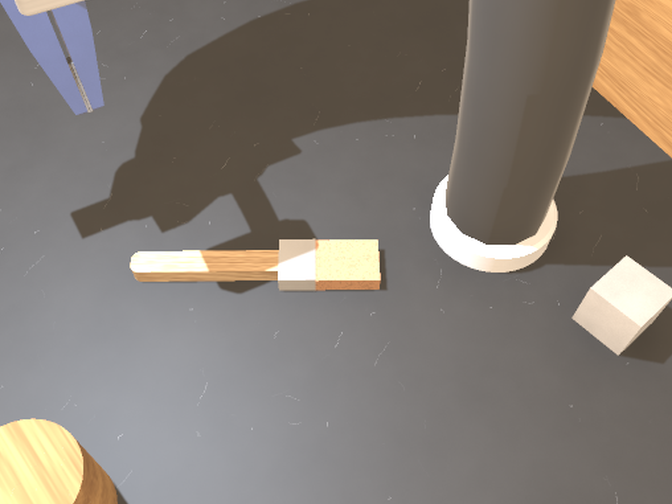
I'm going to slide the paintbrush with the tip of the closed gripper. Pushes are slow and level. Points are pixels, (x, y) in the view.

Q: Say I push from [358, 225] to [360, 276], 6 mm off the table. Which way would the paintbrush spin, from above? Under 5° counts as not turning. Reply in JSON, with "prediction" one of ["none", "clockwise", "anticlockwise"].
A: {"prediction": "clockwise"}
